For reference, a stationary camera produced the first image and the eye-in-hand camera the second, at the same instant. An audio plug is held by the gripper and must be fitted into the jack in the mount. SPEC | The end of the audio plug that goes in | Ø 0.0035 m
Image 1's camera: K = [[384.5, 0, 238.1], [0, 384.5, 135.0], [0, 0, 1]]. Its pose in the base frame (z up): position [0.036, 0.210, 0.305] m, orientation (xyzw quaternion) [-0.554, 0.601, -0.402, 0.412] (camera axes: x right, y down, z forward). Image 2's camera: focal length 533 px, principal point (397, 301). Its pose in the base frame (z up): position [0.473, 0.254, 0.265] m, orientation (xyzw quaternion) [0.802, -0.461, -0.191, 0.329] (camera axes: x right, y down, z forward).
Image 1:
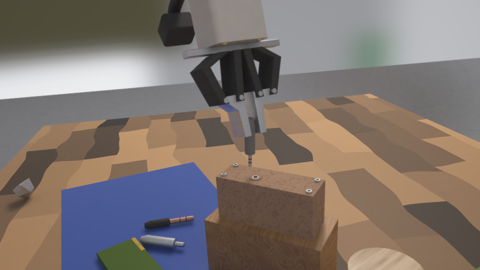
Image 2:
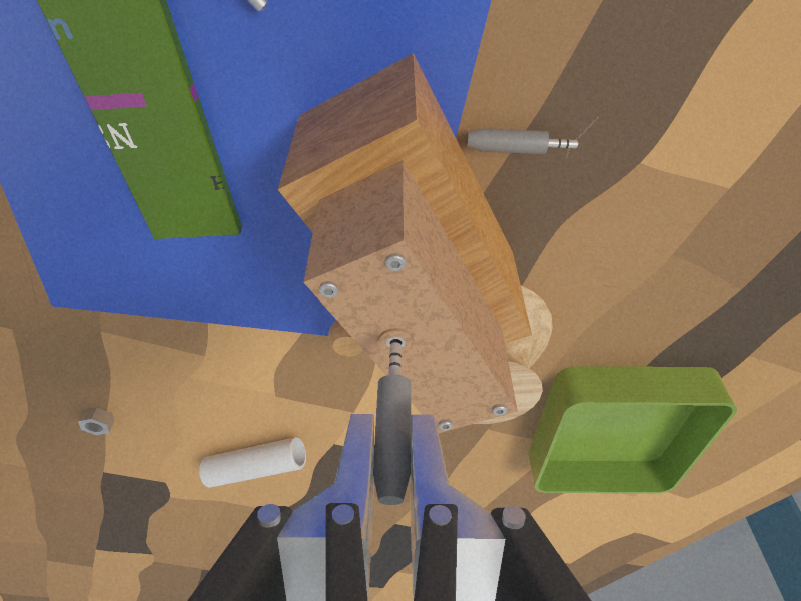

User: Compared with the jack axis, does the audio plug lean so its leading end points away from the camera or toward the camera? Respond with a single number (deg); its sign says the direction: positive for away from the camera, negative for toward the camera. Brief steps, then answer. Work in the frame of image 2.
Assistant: If it were straight, the audio plug would be seen about 49° from end-on
It's seen about 54° from end-on
Its tail end leans 54 - 49 = 5° away from the camera, so its leading end points toward the camera
Final answer: -5

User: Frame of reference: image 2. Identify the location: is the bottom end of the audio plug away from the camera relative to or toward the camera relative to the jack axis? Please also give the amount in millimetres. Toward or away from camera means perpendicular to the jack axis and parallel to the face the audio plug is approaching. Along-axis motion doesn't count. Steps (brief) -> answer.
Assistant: Image 2: leading end at (395, 344), jack at (395, 342)
Image 1: leading end at (250, 166), jack at (255, 176)
Let g be the gap along the axis, d the offset away from image 2's camera, and s the offset to the right in image 2
s ≈ 0.0 mm
In image 2 it looks 0.5 mm out along the axis: 0.76 g + 0.66 d = 0.5
In image 1 it looks 10.0 mm out along the axis: 0.9 g - 0.36 d + 0.24 s = 10.0
Solving: g = 7.8 mm, d = -8.2 mm
Final answer: 8.2 mm toward

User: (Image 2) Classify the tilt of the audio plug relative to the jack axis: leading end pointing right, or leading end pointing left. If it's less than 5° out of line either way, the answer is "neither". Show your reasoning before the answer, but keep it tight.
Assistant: Leading end at (395, 344)
30 mm back along its center line: (393, 433)
If it were straight, that would be at (395, 428)
The difference has a component of 2.4 px left
At about 3.67 px/mm, that's 2.4 / 3.67 = 0.7 mm
Its tail end leans asin(0.7 / 30) = 1° that way, so its leading end points right
Final answer: neither
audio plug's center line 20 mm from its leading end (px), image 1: (249, 147)
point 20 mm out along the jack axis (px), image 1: (254, 156)
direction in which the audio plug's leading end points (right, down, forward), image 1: [0.02, 0.91, 0.42]
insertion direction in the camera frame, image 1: [0.05, 0.94, 0.34]
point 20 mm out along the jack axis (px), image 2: (395, 392)
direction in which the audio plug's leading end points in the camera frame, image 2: [0.02, -0.76, 0.65]
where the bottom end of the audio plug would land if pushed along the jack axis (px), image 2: (395, 325)
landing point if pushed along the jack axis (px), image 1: (250, 173)
